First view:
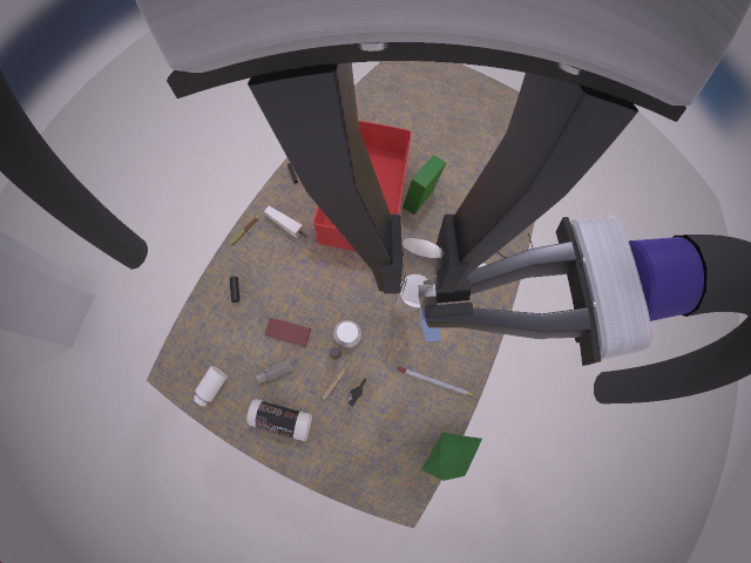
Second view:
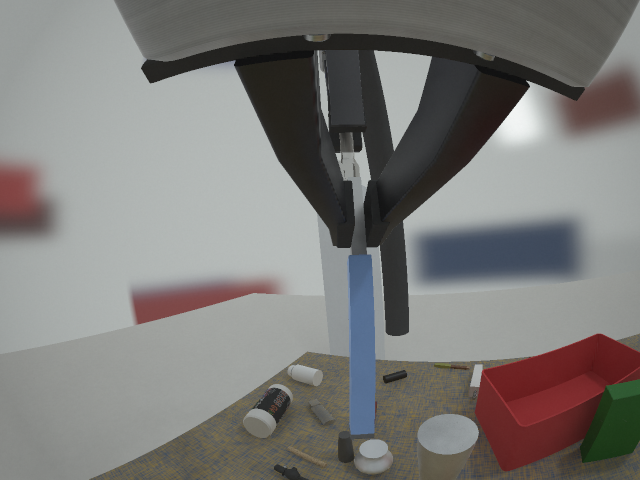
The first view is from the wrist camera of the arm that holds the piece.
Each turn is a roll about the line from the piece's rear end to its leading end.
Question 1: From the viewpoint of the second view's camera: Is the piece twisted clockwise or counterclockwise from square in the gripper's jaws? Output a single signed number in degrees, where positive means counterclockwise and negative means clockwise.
20

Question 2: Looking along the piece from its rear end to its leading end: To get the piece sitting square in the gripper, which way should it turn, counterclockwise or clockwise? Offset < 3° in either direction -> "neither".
counterclockwise

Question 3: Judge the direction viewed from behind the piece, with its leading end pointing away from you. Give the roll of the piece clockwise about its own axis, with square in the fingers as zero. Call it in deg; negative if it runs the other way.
20
